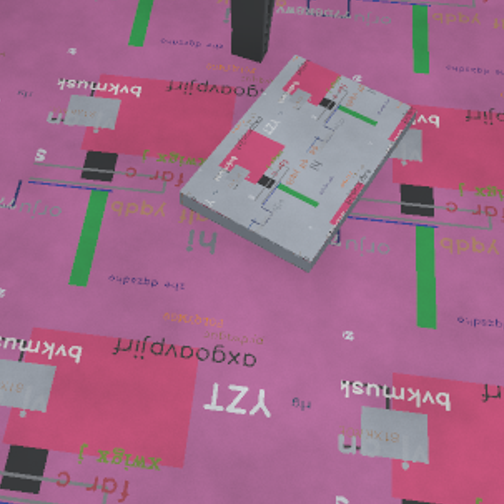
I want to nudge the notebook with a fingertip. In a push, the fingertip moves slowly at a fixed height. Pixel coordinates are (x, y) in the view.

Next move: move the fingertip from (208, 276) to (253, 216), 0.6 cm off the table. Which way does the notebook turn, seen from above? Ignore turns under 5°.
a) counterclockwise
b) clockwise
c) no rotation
c
